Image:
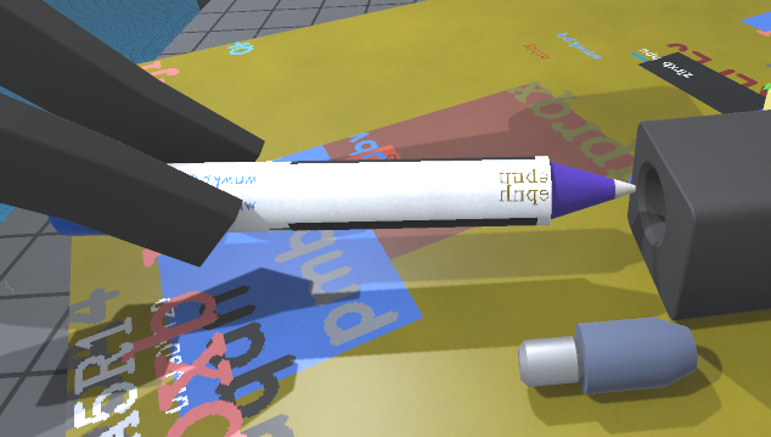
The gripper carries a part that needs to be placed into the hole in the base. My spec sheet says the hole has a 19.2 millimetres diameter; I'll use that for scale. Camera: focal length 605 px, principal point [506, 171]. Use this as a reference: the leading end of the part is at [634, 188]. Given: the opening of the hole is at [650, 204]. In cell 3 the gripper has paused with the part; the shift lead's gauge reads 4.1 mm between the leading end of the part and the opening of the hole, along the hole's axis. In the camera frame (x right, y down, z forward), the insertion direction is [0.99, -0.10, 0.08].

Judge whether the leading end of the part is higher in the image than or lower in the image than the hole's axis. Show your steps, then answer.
Leading end at [634, 188], hole at [650, 204]
Gap along the axis ≈ 4.1 mm
Pushed straight in, it lands at [650, 187]
Its miss has a component of 16.9 px toward the top of the picture
Scale that way ≈ 3.85 px/mm
Offset = 16.9 / 3.85 = 4.4 mm
Answer: higher
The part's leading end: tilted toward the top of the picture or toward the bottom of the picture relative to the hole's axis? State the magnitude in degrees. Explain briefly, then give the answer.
Leading end at [634, 188]
50 mm back along its center line: [441, 192]
If it were straight, that would be at [441, 208]
The difference has a component of 15.5 px toward the top of the picture
At about 3.94 px/mm, that's 15.5 / 3.94 = 3.9 mm
Its tail end leans asin(3.9 / 50) = 4° that way, so its leading end points toward the bottom of the picture
Answer: 4° down
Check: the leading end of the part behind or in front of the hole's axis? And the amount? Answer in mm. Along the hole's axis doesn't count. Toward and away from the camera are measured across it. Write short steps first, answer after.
Leading end at [634, 188], hole at [650, 204]
Gap along the axis ≈ 4.1 mm
Pushed straight in, it lands at [650, 187]
Its miss has a component of 1.4 px toward the viewer
Scale that way ≈ 1.21 px/mm
Offset = 1.4 / 1.21 = 1.2 mm
Answer: 1.2 mm in front
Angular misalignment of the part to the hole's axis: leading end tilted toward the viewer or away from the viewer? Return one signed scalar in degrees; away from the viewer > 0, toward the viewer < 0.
-3
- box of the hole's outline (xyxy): [639, 167, 663, 240]
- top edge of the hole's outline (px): [646, 167]
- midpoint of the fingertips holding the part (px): [234, 200]
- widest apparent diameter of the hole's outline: 74 px
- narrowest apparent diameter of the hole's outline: 23 px
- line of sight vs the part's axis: 76°
